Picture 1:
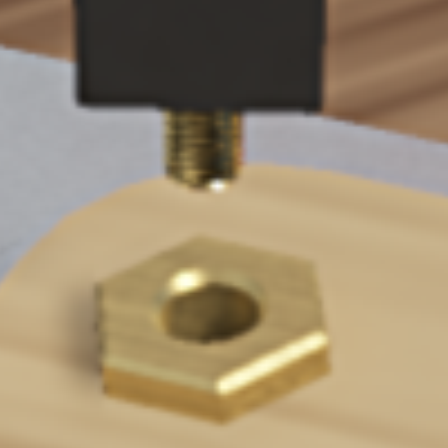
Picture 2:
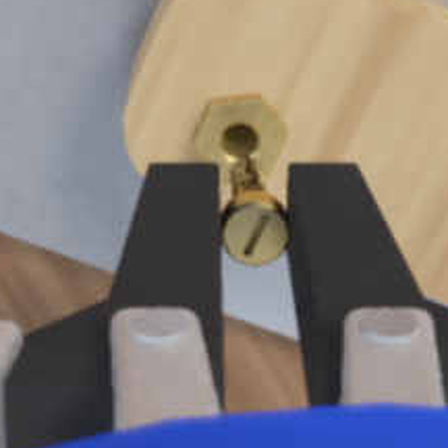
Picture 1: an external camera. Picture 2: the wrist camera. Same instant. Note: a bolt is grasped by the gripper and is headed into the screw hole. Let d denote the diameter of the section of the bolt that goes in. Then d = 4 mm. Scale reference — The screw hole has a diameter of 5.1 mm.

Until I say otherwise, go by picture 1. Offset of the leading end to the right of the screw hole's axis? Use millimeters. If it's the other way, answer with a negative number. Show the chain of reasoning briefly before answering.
Leading end at [203, 168], screw hole at [209, 306]
Gap along the axis ≈ 9.0 mm
Pushed straight in, it lands at [215, 313]
Its miss has a component of 5.6 px right
Scale that way ≈ 19.99 px/mm
Offset = 5.6 / 19.99 = 0.3 mm
Final answer: +0.3
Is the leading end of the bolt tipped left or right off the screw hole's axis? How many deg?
Left, 4 degrees
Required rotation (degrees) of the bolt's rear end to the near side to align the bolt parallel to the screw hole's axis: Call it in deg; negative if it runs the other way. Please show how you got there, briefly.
If it were straight, the bolt would be seen about 54° from end-on
It's seen about 52° from end-on
Its rear end leans 54 - 52 = 2° to the near side, so its leading end points to the far side
Final answer: -2
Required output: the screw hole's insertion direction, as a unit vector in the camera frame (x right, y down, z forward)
[0.05, 0.77, 0.63]
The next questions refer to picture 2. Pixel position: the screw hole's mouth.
[239, 142]
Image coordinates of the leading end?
[246, 170]
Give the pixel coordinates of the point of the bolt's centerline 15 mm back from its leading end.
[253, 221]
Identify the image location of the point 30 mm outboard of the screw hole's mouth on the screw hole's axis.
[246, 261]
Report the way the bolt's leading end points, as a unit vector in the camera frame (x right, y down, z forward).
[-0.02, -0.24, 0.97]
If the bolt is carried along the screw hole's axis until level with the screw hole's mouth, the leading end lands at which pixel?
[244, 140]
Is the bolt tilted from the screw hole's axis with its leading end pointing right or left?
Left
